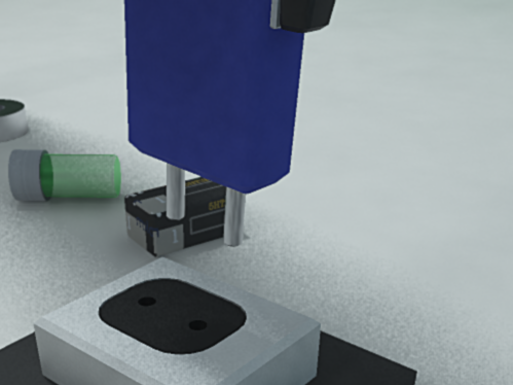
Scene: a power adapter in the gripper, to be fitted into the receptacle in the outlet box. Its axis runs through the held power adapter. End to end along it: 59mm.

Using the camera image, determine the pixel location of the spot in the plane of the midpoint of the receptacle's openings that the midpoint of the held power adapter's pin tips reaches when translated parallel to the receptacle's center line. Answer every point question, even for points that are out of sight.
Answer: (205,329)

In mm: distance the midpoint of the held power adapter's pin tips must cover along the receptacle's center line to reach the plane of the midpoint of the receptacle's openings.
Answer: 28.0 mm

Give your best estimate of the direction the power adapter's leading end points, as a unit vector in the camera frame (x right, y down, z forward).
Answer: [-0.03, 0.81, 0.58]

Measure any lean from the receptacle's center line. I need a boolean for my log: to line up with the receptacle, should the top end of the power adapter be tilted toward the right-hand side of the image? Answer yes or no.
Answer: no

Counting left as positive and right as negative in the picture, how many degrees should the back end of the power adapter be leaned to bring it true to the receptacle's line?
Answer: 3°

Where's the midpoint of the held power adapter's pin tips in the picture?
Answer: (203,229)

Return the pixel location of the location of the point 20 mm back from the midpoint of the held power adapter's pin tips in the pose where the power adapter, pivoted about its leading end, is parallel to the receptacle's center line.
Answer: (201,145)

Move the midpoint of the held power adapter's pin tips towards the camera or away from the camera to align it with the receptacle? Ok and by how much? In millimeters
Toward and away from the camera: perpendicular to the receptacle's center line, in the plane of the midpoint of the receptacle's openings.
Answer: 9.0 mm away

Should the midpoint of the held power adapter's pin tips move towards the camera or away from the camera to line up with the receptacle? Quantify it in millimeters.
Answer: 9.0 mm away

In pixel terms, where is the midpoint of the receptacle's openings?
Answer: (171,313)

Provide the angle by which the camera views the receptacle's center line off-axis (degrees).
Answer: 59

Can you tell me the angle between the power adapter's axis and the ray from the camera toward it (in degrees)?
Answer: 65

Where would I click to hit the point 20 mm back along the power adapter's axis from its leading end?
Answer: (206,146)

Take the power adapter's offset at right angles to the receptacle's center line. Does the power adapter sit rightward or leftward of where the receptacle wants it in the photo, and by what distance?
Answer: Rightward, 8.7 mm

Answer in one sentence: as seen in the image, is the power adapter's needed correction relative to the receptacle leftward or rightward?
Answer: Its needed correction is leftward.

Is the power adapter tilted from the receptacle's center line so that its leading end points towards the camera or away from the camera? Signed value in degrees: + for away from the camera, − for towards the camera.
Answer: +1

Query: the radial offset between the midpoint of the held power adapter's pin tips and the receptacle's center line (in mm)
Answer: 12.5
